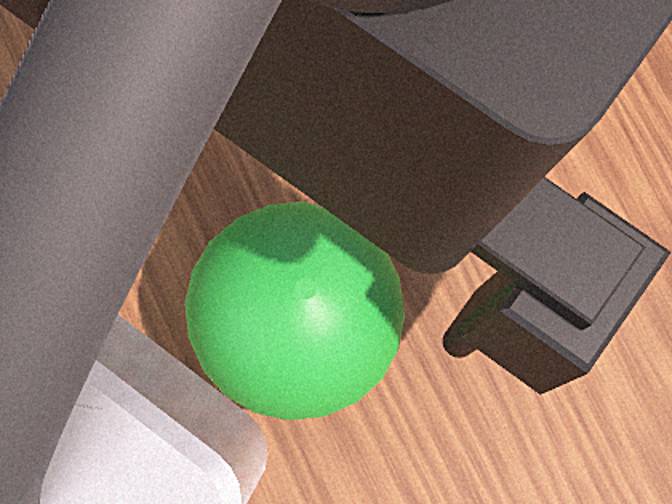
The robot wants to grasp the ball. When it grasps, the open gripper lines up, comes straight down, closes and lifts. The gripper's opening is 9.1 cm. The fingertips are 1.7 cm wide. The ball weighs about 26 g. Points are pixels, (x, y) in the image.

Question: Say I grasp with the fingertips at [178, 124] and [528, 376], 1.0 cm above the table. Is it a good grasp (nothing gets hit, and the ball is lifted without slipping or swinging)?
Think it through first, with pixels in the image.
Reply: Way in: clear.
The fingers overlap it by 2.9 cm from their tips.
They only catch its edge, so the first finger pushes it aside.
Answer: No
